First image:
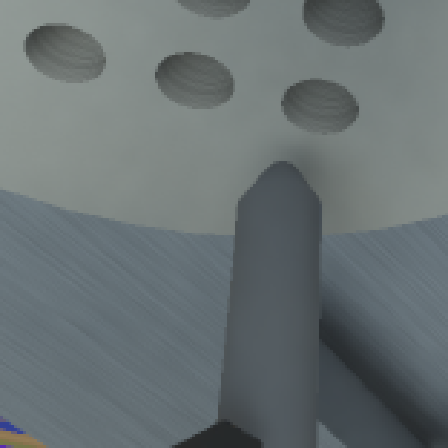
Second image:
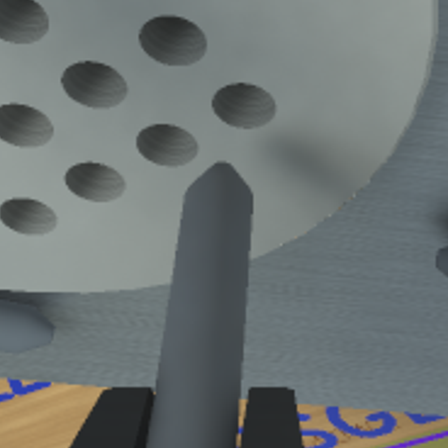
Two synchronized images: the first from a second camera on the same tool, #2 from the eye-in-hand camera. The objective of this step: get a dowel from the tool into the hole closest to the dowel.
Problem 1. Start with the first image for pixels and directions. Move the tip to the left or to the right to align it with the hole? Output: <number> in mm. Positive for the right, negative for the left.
+2.7
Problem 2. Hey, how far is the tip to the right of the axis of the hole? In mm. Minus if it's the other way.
-2.7
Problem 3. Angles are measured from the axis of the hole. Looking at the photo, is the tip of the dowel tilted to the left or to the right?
To the left.
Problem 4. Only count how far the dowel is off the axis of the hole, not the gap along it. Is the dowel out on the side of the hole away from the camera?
Yes
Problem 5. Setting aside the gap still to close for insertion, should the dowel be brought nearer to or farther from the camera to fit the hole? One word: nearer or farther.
nearer
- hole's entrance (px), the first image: [320, 107]
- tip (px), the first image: [281, 170]
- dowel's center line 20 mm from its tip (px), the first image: [273, 317]
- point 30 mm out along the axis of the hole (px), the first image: [273, 312]
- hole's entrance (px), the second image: [244, 106]
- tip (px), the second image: [222, 170]
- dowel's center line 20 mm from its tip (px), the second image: [209, 284]
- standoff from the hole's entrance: 10.5 mm
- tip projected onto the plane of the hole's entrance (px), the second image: [234, 116]
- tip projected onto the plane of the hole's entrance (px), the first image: [297, 107]
